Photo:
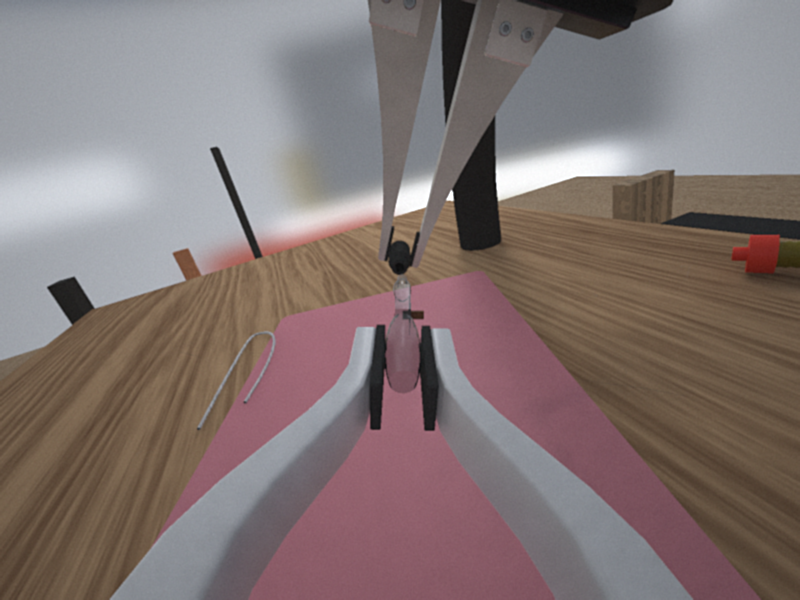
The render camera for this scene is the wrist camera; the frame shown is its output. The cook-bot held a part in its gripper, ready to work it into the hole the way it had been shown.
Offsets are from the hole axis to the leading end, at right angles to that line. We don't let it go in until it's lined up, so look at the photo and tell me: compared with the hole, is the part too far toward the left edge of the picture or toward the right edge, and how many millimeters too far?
Toward the right edge, 1.1 mm
